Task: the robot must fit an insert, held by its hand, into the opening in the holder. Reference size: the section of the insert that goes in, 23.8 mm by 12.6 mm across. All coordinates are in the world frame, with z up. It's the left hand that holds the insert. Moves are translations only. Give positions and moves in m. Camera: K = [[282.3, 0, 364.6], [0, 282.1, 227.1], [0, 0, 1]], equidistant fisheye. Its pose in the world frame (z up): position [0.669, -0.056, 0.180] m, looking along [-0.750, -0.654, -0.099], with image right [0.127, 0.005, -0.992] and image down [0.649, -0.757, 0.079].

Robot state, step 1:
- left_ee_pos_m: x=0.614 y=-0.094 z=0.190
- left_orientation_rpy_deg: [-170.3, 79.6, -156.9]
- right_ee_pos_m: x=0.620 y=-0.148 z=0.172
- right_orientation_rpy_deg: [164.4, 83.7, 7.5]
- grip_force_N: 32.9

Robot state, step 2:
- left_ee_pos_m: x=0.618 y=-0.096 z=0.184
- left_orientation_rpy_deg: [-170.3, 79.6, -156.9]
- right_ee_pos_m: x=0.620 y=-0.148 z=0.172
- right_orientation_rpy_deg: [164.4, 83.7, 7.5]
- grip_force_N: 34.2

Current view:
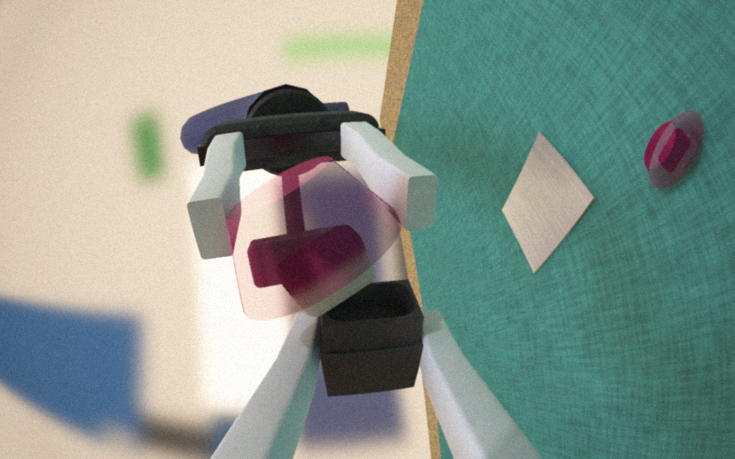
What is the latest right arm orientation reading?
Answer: [164.4, 83.7, 7.5]

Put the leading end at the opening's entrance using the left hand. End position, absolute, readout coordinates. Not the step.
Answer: x=0.620 y=-0.102 z=0.175
